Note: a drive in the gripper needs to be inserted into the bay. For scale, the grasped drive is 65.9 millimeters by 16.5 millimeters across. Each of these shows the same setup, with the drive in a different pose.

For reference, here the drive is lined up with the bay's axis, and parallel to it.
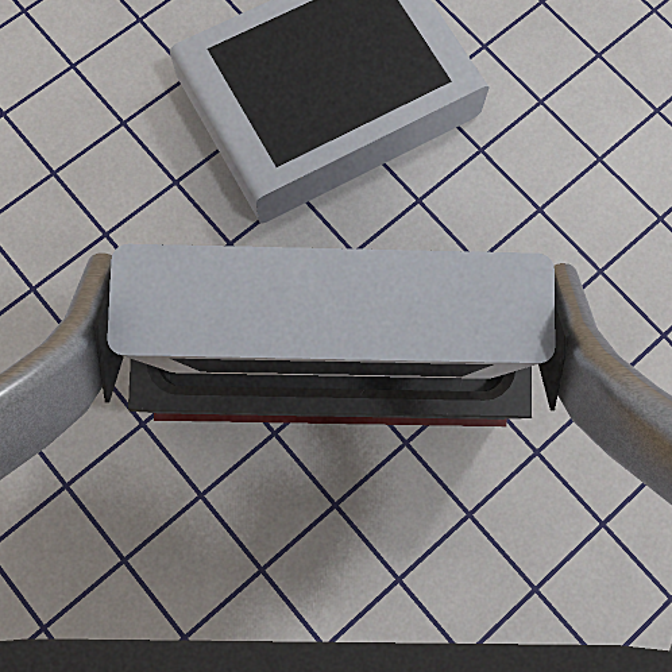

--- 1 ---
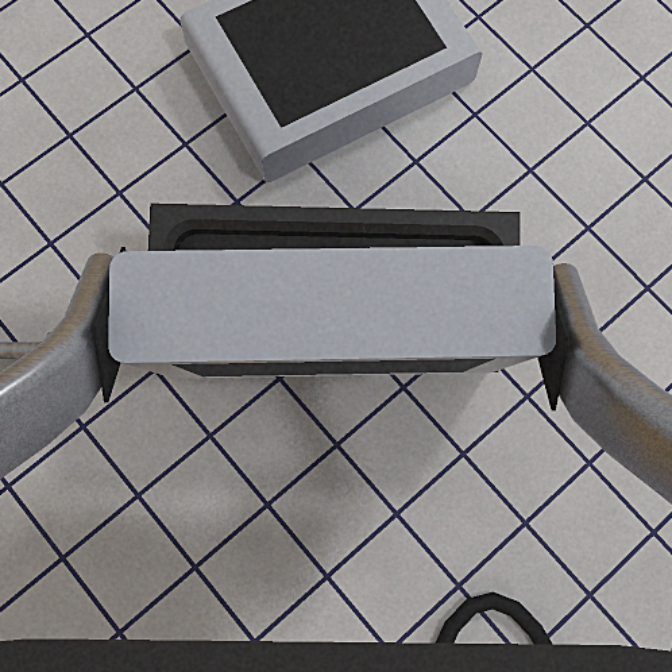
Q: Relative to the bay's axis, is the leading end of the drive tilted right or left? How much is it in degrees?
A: 0°
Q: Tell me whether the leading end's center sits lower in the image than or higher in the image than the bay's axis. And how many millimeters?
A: Lower, 13.6 mm
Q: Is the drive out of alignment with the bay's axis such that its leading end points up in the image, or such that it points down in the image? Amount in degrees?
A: 0°
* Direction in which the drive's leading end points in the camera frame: [-0.03, 0.13, 0.99]

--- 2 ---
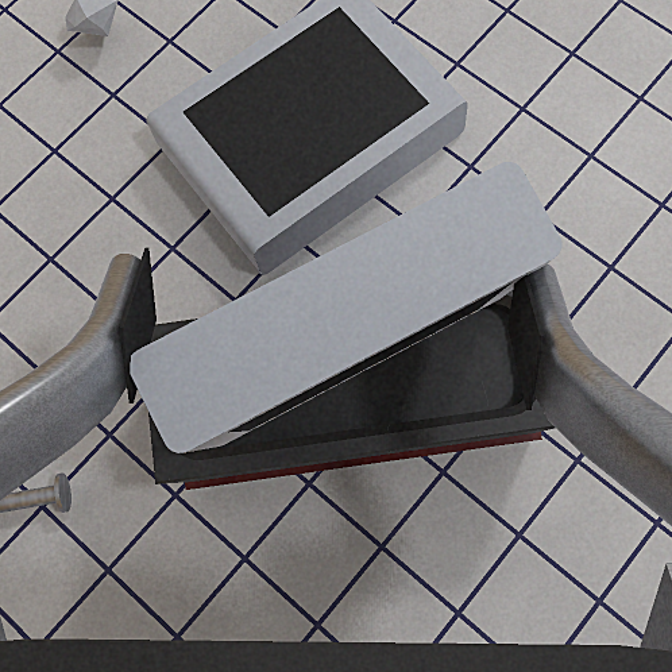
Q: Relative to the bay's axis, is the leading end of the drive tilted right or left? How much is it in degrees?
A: Left, 3°
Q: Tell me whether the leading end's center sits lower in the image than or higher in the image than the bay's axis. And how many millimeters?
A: Higher, 7.9 mm
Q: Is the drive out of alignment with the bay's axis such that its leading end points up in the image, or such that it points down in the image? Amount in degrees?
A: Up, 2°
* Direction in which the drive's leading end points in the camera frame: [-0.03, 0.13, 0.99]

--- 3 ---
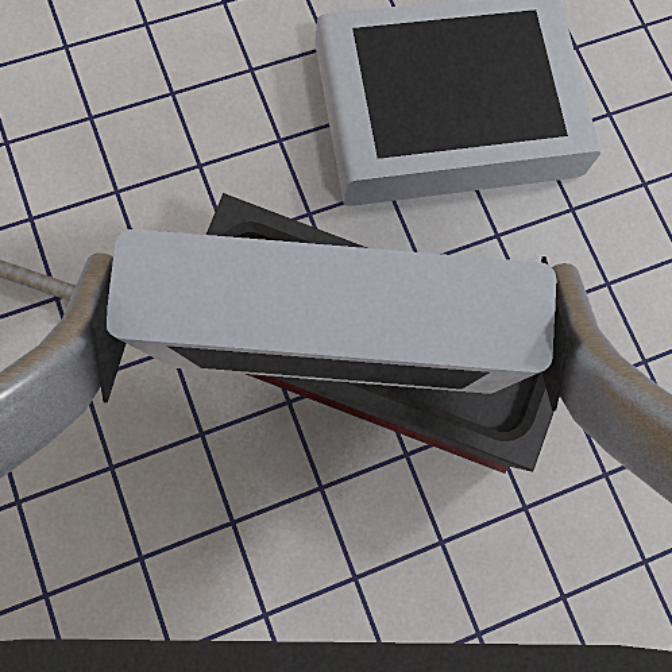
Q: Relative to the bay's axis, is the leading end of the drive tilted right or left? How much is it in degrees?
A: Right, 1°
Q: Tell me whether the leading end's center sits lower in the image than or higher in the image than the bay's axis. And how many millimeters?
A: Lower, 2.8 mm
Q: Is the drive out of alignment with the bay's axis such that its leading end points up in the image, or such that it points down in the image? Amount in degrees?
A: Down, 2°
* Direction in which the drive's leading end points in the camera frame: [-0.02, 0.17, 0.99]

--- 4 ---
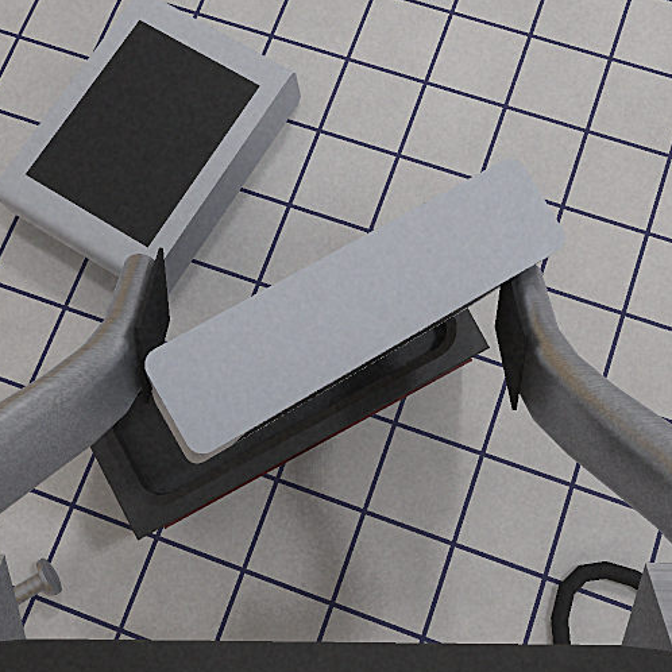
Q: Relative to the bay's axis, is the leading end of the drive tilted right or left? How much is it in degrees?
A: Left, 8°
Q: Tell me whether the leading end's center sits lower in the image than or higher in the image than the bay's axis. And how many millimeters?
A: Higher, 5.5 mm
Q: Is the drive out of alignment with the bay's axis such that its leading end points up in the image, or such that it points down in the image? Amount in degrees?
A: Down, 5°
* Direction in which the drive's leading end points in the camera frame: [-0.18, 0.19, 0.96]

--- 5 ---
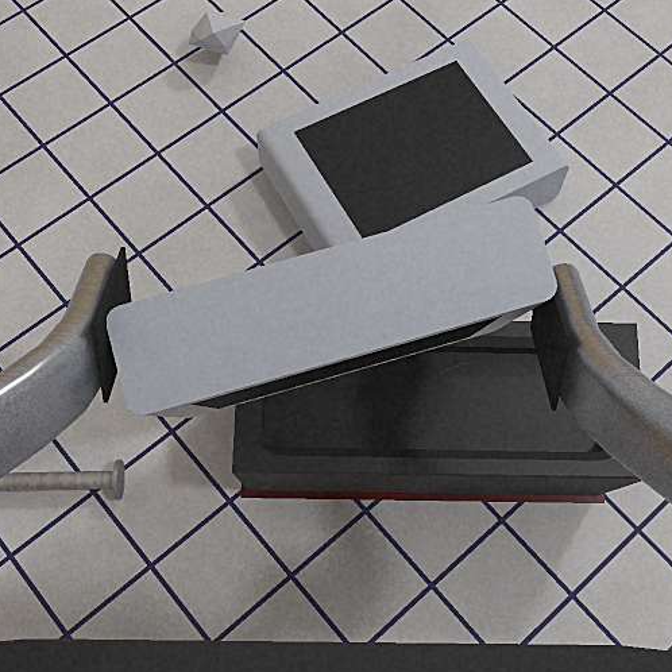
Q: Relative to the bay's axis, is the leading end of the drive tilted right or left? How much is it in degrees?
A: 0°
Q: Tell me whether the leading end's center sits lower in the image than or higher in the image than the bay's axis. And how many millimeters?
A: Higher, 11.2 mm
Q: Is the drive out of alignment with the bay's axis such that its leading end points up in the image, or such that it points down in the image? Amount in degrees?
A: Up, 9°
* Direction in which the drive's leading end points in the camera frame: [-0.03, 0.13, 0.99]

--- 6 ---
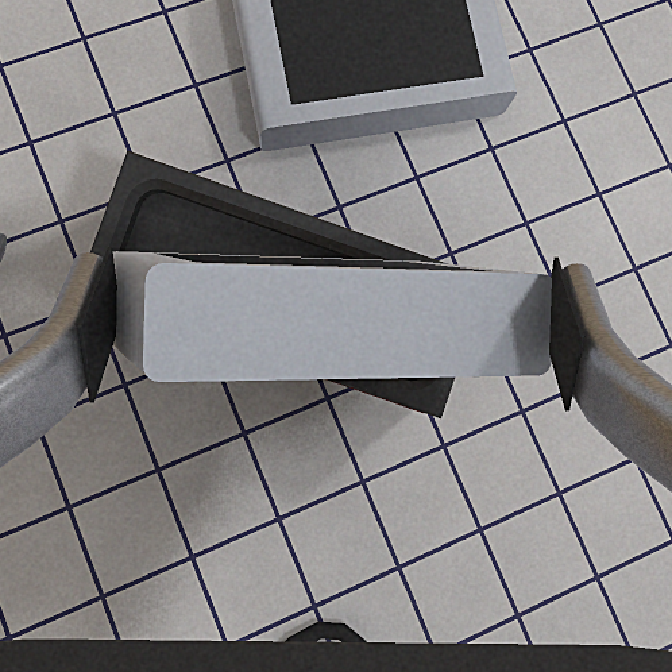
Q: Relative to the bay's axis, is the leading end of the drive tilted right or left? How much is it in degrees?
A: Left, 19°
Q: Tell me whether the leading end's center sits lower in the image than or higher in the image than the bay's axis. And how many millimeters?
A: Lower, 3.4 mm
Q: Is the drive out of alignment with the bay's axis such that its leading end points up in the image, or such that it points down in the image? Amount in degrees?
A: Up, 6°
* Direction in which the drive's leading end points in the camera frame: [-0.37, -0.08, 0.92]

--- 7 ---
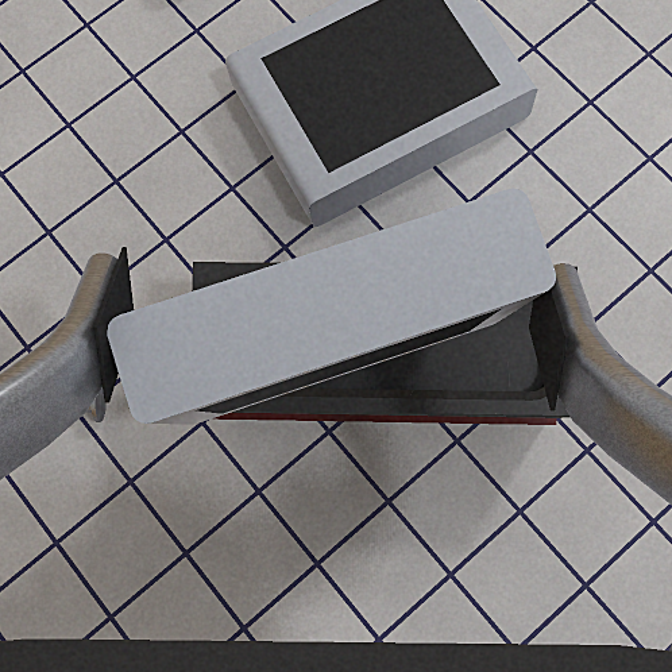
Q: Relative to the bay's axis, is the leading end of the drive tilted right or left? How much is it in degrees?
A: Left, 4°
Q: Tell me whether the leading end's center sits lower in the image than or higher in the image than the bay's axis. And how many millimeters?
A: 0.0 mm
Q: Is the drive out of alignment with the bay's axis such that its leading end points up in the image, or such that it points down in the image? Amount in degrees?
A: 0°
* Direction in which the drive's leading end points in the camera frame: [-0.03, 0.13, 0.99]
